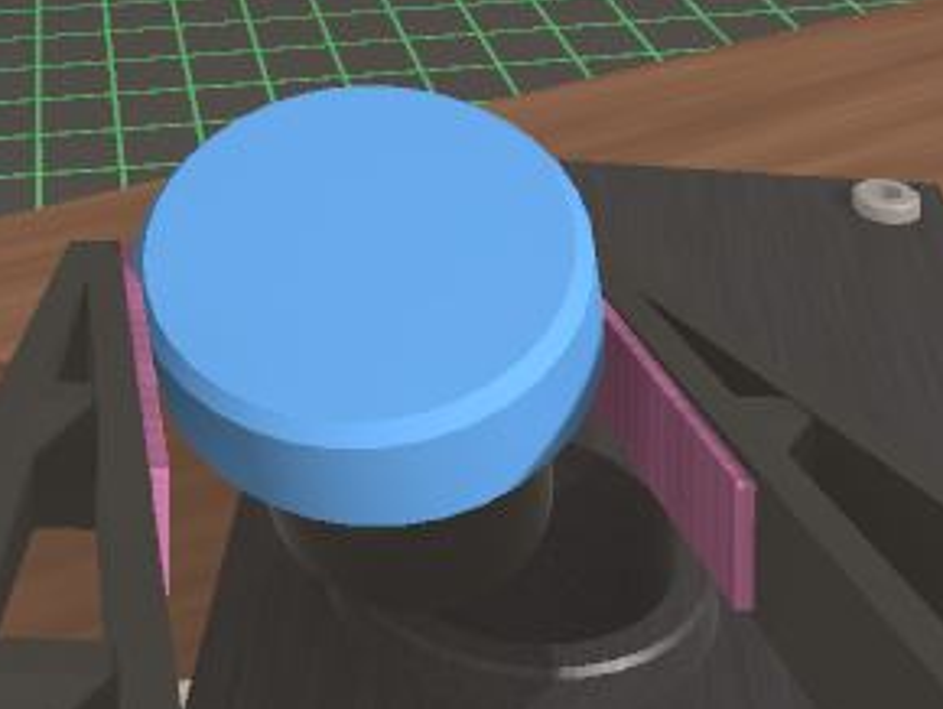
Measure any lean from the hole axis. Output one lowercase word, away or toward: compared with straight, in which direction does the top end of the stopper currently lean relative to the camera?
toward

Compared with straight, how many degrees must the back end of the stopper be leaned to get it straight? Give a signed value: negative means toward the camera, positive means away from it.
+17°

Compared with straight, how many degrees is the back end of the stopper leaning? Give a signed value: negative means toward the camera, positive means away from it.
-17°

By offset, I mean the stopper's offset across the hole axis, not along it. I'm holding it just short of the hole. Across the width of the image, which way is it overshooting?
To the left.

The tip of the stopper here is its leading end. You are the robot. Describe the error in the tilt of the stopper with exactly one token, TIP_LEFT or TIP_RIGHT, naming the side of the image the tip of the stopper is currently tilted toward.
TIP_RIGHT
